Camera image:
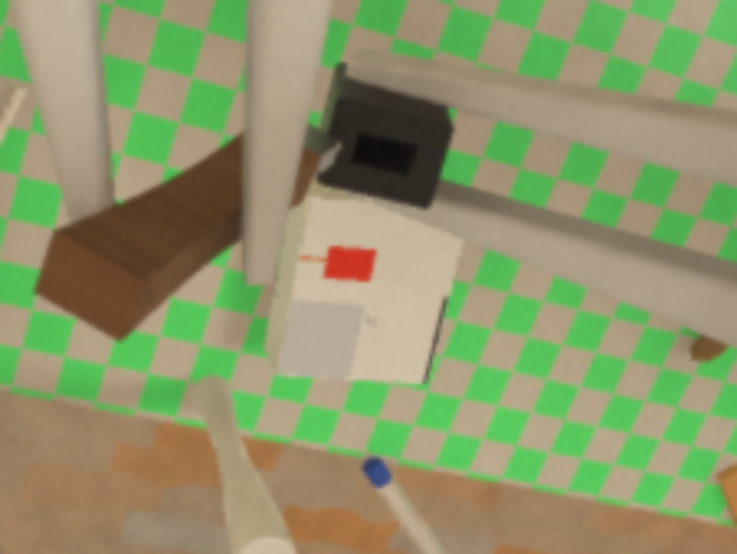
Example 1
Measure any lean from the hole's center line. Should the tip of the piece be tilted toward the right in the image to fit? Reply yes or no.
no

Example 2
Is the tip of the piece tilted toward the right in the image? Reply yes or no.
yes

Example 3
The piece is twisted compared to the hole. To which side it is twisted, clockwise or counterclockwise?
Clockwise

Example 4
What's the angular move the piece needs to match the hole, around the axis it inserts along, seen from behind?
10 degrees counterclockwise

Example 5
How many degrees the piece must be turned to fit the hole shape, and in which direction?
10° counterclockwise

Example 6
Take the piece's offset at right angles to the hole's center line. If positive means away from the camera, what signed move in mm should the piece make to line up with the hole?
+3.3 mm

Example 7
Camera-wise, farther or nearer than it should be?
Nearer

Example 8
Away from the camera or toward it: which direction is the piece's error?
Toward the camera.

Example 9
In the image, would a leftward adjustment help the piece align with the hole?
No

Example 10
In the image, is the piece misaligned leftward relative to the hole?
Yes

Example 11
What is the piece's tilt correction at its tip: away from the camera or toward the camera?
The tip needs 5° toward the camera.

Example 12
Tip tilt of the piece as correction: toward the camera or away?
As correction, the tip should be tilted 5° toward the camera.

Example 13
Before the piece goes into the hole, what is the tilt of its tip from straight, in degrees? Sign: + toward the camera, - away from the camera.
-5°

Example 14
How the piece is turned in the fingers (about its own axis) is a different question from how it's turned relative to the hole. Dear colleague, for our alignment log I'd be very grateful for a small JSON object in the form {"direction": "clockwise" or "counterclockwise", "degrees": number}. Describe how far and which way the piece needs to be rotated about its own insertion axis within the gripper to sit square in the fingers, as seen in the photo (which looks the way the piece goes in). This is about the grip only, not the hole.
{"direction": "counterclockwise", "degrees": 23}

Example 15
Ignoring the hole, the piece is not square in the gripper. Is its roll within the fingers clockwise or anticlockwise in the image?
Clockwise
